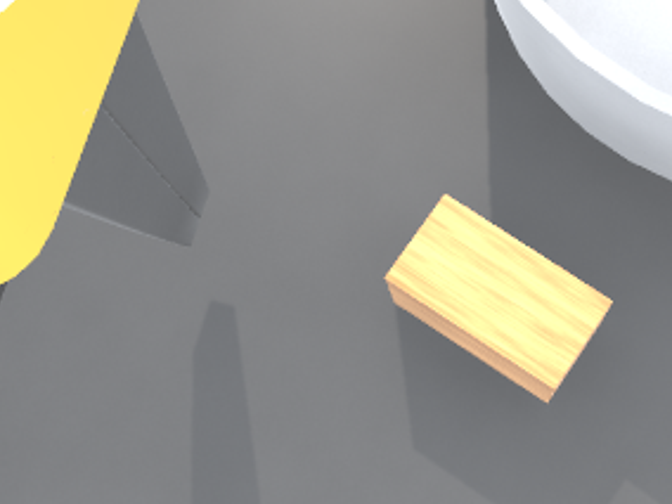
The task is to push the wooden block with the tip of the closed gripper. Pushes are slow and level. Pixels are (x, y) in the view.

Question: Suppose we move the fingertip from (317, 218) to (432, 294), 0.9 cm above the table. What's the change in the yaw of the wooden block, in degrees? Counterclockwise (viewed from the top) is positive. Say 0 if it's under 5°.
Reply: 15
